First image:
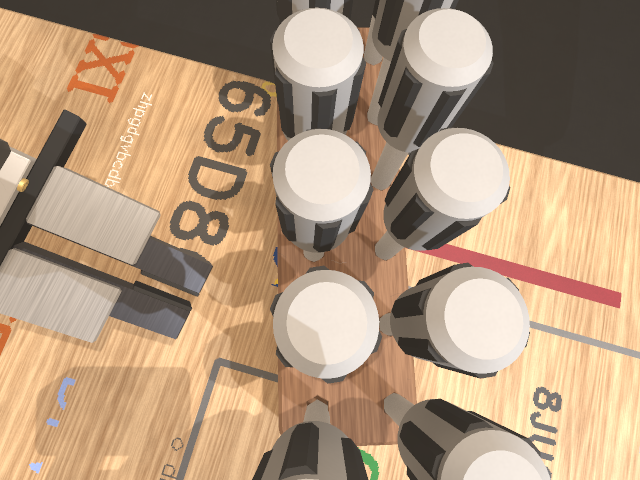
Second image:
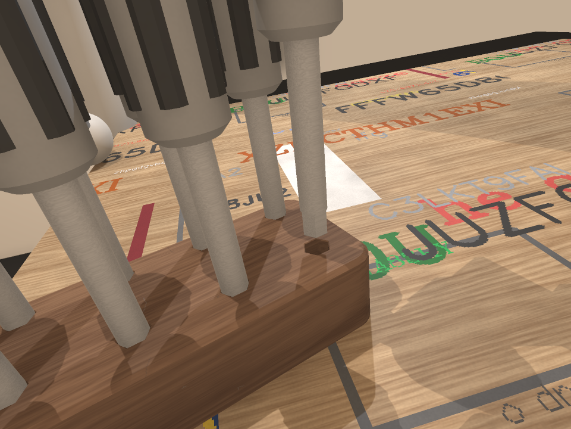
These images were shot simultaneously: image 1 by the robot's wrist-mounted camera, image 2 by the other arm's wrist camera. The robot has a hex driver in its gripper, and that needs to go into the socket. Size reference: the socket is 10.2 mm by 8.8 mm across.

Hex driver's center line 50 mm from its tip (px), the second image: (304,88)
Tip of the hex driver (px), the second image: (315,231)
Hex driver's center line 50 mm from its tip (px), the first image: (314,449)
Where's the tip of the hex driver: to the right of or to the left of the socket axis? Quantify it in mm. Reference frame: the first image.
Left, 0.2 mm
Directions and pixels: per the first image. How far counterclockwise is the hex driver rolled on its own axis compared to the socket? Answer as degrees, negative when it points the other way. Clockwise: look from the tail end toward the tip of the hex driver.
0.0
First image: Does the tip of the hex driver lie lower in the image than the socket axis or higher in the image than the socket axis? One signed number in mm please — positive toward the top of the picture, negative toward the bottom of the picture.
-0.1
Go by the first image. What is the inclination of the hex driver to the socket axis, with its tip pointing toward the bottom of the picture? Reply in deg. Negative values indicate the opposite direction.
-0.9
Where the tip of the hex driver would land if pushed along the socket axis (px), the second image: (317,246)
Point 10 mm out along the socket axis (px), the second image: (313,223)
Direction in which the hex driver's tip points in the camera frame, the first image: [0.01, 0.20, 0.98]
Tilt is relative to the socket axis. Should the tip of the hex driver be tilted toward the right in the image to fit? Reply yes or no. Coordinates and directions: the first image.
no
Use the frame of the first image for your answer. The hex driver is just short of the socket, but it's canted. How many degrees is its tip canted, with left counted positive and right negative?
-2.5°
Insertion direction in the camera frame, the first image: [-0.03, 0.22, 0.98]
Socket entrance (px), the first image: (317,408)
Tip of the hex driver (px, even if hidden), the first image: (317,411)
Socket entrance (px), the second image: (316,246)
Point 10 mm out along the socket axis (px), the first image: (318,413)
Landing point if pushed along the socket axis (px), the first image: (317,408)
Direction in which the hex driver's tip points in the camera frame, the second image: [0.11, 0.84, 0.53]
